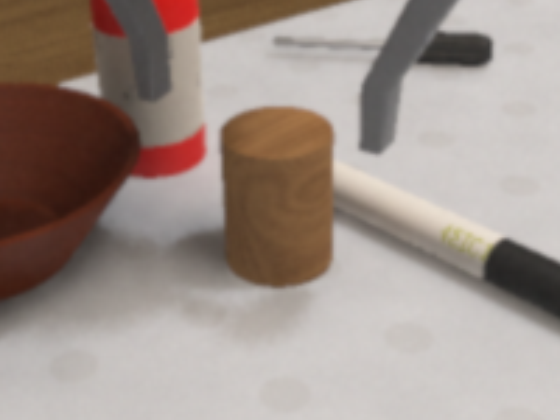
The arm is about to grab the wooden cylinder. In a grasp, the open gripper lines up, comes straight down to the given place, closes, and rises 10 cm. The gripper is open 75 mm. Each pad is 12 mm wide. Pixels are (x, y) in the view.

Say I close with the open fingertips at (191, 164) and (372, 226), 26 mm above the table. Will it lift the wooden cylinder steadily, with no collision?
Yes
